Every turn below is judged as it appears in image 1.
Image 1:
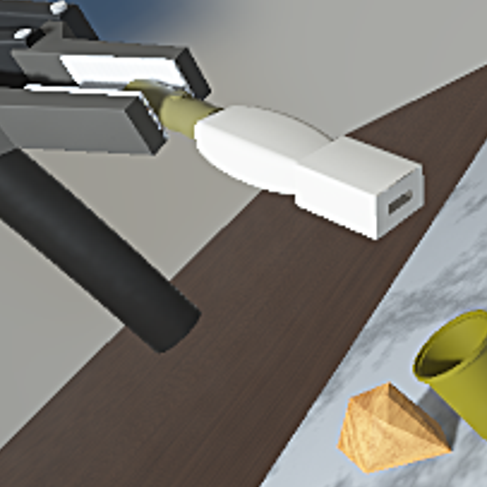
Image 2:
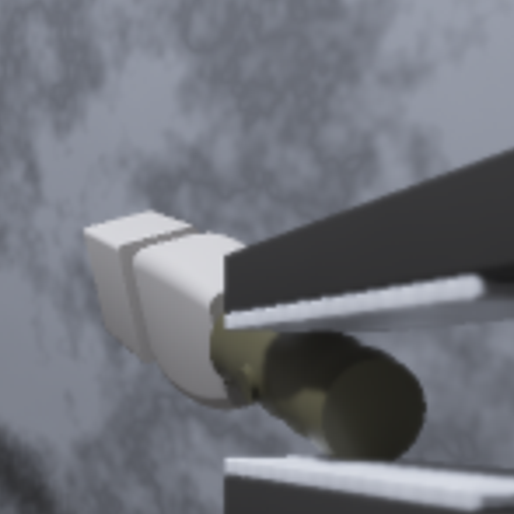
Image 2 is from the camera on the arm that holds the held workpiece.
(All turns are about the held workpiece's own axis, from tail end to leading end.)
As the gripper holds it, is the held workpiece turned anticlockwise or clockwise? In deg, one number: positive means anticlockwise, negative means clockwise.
-16
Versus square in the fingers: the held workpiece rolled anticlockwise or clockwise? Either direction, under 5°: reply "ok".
clockwise
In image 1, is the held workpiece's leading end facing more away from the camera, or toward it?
toward
